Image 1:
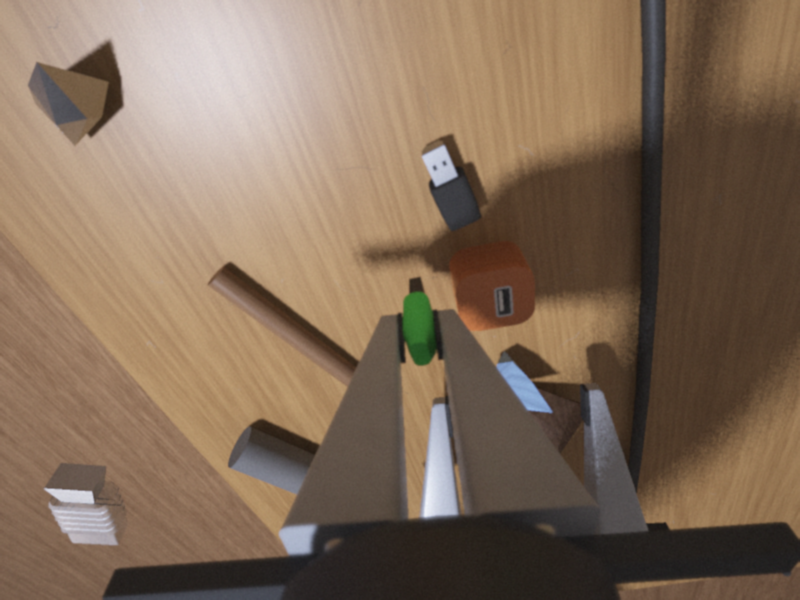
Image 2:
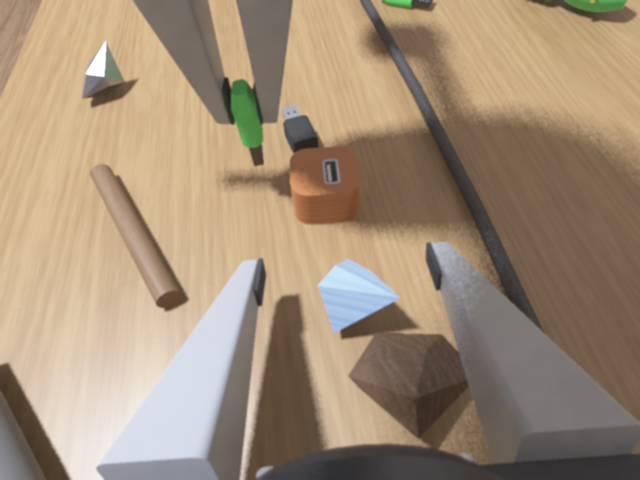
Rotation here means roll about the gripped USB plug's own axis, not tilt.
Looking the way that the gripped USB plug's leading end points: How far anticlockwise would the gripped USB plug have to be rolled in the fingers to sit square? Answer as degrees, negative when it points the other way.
-9

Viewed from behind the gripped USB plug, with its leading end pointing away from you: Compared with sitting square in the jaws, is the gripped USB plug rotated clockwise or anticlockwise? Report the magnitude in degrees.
9 degrees anticlockwise

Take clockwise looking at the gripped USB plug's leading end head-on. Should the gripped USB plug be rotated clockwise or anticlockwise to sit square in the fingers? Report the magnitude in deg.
9 degrees anticlockwise

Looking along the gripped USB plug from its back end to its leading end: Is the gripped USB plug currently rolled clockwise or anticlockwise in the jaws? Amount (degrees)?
9 degrees anticlockwise
